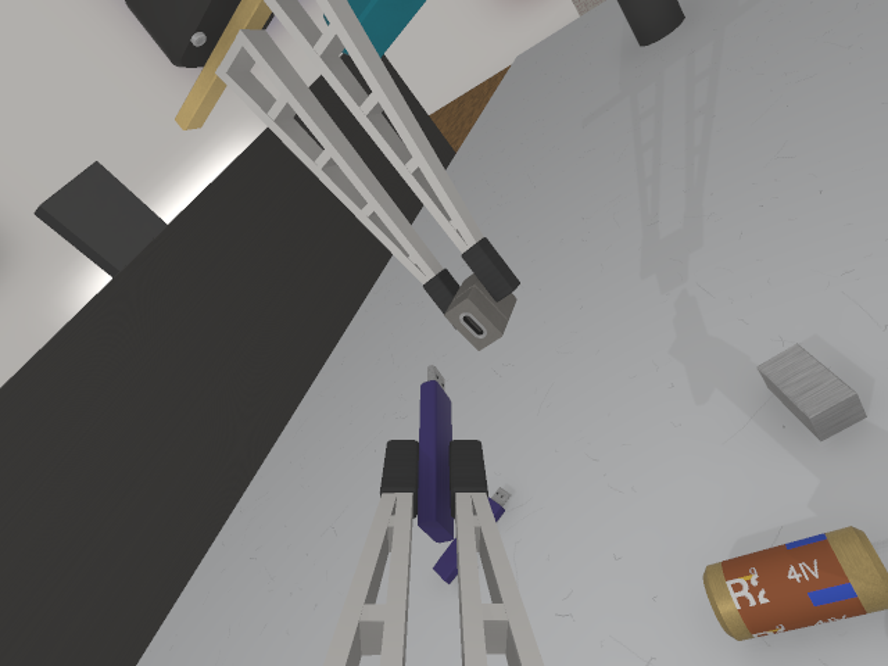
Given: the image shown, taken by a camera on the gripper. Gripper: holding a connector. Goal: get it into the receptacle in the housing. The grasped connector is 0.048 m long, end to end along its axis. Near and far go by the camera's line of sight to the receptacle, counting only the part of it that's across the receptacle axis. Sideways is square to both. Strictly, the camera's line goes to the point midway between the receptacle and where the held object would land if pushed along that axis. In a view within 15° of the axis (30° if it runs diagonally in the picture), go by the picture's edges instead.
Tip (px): x=436, y=373
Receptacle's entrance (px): x=473, y=325
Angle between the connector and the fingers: 23.3°
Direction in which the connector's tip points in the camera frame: [-0.01, -0.71, 0.70]
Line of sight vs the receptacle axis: 37.0°
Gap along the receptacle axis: 28 mm
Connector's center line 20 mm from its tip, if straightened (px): x=412, y=420
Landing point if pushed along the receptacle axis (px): x=463, y=321
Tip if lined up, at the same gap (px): x=447, y=378
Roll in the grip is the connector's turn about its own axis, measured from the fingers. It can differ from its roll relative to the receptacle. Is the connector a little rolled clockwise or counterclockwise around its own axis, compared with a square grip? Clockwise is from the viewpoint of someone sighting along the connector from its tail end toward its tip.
Counterclockwise
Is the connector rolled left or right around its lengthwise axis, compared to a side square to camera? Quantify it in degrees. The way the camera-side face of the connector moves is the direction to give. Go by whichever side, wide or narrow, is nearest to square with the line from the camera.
25.1° left
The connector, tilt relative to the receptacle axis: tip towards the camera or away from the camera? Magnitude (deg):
3.6° towards
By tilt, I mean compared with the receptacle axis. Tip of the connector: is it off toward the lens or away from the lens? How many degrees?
Toward the lens, 3.6°
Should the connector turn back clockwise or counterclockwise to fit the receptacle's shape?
counterclockwise
